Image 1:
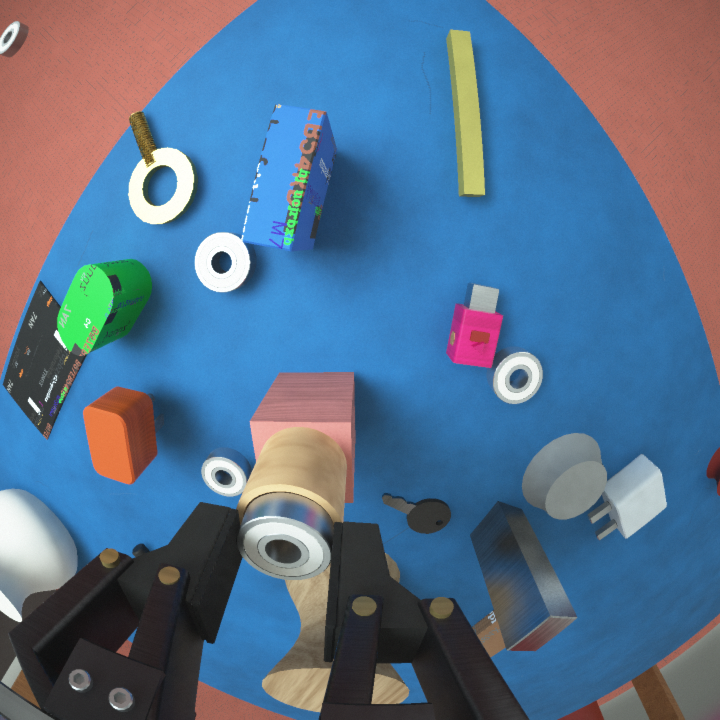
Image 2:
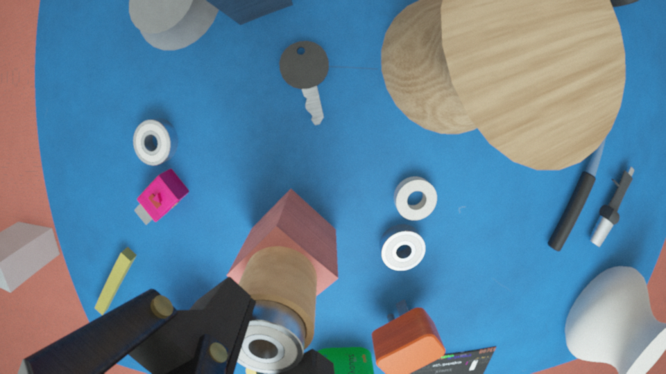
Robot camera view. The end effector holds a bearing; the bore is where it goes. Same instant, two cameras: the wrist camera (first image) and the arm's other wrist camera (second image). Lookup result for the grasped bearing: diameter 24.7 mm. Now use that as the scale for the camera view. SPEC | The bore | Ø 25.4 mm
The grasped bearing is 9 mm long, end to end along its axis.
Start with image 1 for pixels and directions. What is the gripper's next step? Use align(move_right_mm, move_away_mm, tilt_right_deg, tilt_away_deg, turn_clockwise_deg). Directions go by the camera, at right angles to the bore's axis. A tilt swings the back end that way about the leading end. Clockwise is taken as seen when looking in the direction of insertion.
align(-0.2, 0.2, 0, 0, 0)
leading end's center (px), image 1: (288, 527)
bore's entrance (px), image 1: (288, 526)
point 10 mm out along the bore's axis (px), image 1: (281, 553)
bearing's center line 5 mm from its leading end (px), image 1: (285, 539)
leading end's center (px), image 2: (267, 329)
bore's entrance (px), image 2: (268, 329)
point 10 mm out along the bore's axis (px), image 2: (263, 350)
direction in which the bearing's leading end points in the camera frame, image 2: [-0.02, -0.29, 0.96]
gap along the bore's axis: 0.2 mm
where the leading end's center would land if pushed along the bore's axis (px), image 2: (267, 328)
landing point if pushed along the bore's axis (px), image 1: (288, 526)
